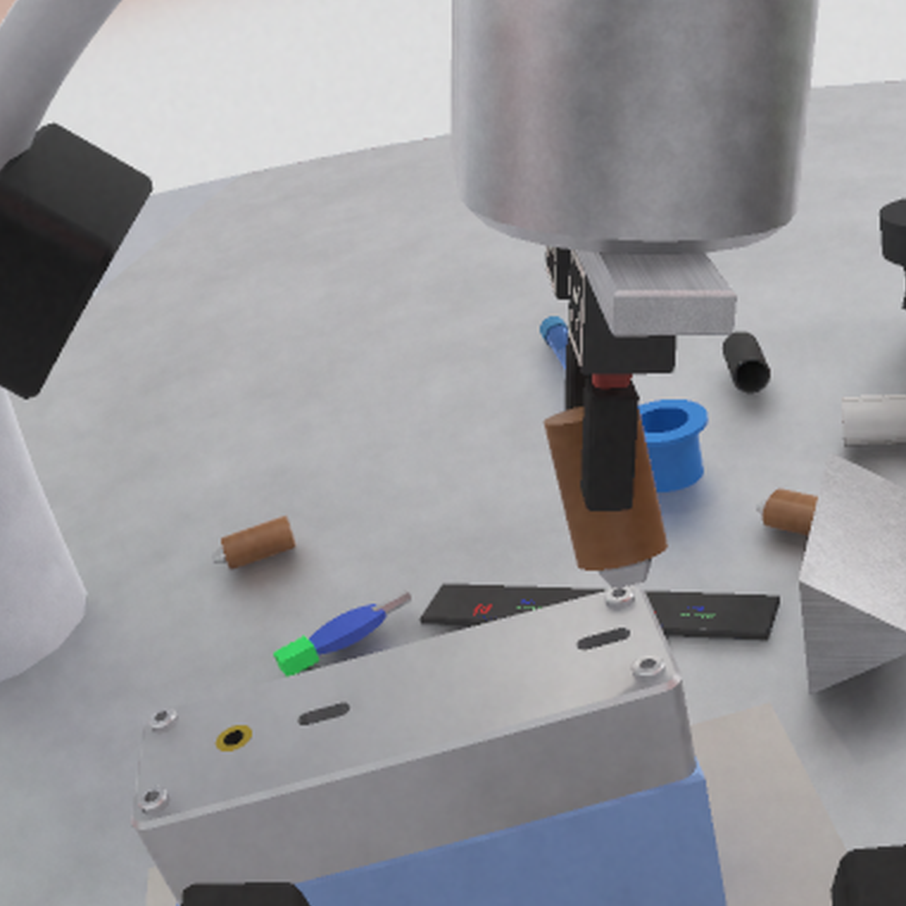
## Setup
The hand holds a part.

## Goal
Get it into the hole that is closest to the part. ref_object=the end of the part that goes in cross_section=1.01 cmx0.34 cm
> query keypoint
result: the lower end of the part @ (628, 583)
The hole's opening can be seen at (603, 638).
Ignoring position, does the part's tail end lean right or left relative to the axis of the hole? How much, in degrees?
Left, 1°
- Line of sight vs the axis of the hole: 54°
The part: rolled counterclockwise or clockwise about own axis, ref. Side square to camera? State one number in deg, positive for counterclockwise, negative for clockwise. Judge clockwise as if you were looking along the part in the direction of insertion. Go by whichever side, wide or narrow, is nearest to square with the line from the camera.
3
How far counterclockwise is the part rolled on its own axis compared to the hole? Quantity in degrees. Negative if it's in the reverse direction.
-3
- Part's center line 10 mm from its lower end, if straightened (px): (620, 538)
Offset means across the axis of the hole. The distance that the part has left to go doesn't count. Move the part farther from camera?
Yes
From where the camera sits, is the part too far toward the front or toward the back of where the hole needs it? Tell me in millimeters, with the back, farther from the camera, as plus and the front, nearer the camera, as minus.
-3.0 mm
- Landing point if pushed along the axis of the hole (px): (640, 641)
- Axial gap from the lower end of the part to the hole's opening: 13.4 mm
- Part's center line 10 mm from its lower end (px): (617, 533)
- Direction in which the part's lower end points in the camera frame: [0.20, 0.90, 0.38]
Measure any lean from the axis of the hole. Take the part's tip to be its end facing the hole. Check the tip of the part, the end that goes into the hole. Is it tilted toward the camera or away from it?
Toward the camera
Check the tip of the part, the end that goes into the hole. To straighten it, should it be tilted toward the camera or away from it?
Away from it
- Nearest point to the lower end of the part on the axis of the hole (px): (591, 582)
